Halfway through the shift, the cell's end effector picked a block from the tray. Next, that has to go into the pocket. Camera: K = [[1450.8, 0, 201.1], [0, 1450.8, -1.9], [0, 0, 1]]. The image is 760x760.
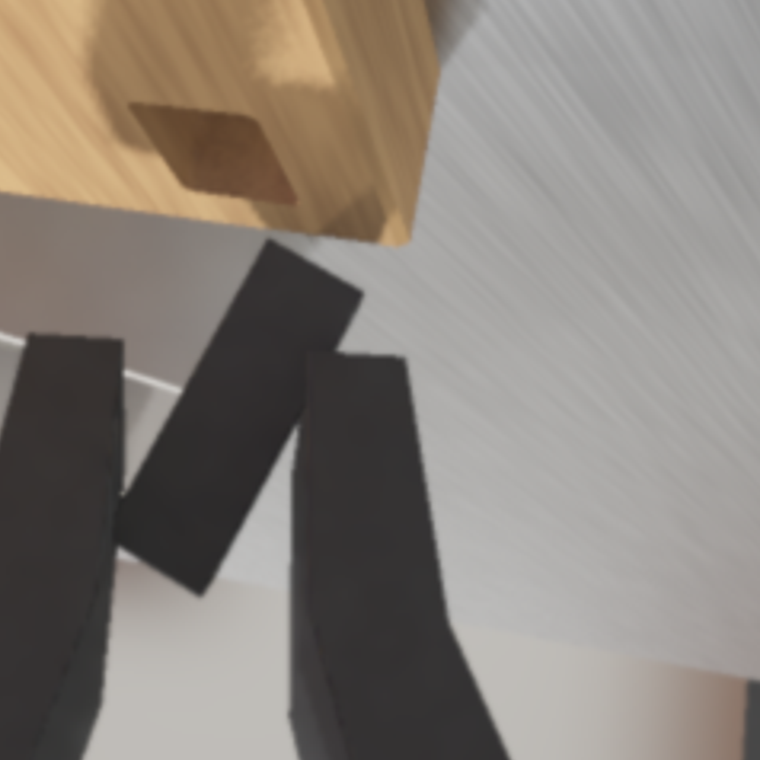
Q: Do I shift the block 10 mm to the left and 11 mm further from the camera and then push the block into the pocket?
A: No. That move goes the wrong way. Swing the block's rear end 16 deg to the right and 12 deg nearer to the camera, pivoting on its tip. Turn it 15 deg anticlockwise, as seen from its rear end. Shift the block 10 mm to the left and 11 mm nearer to the camera. Then guide it straight in.
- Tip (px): (316,274)
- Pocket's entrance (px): (217,156)
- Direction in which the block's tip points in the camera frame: [0.50, -0.84, 0.22]
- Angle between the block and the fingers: 39 deg
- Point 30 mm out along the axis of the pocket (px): (121,544)
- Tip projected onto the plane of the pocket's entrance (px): (325,229)
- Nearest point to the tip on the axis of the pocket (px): (205,204)
